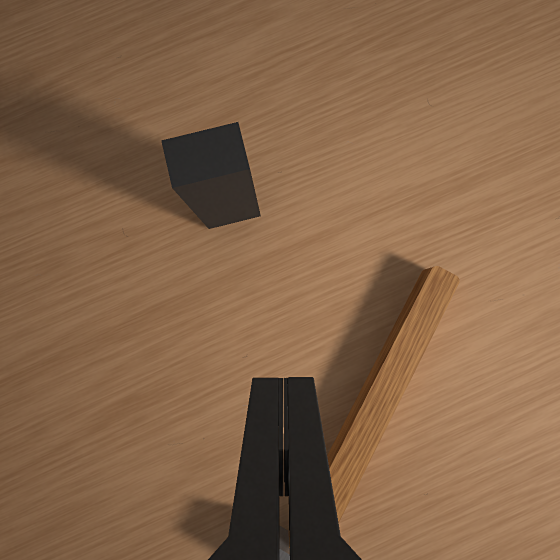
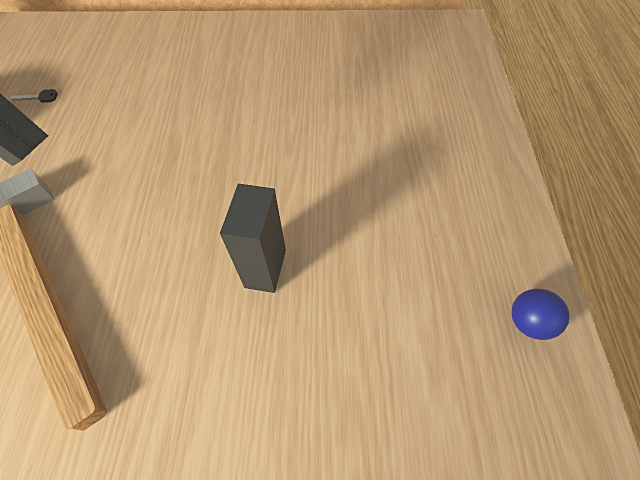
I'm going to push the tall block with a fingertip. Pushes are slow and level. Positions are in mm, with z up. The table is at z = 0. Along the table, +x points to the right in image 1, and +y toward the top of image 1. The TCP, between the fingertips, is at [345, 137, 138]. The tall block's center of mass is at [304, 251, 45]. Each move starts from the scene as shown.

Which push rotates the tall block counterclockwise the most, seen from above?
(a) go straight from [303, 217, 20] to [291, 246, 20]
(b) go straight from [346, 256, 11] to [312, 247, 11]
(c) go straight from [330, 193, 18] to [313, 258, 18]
(c)
